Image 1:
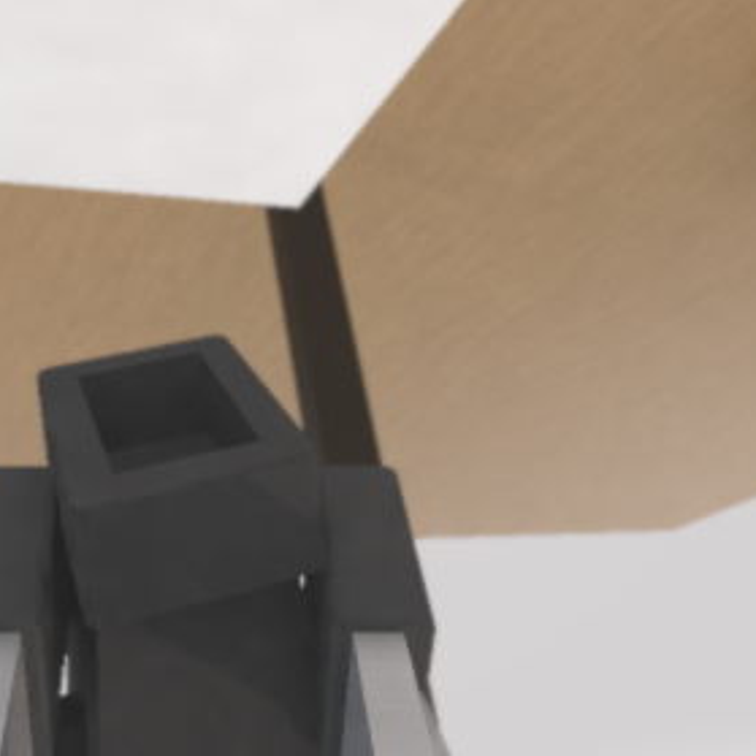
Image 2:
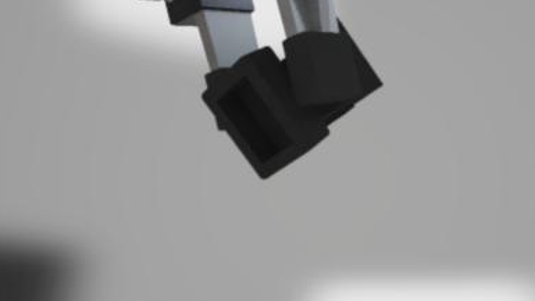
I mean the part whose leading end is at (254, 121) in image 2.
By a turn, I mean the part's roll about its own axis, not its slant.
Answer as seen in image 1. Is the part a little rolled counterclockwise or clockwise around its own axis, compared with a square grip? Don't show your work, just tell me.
counterclockwise
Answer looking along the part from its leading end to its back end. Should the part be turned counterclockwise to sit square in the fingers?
no
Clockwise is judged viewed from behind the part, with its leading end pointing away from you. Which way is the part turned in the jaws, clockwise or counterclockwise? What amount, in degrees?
clockwise, 15 deg
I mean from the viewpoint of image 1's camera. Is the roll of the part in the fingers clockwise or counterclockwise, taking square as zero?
counterclockwise
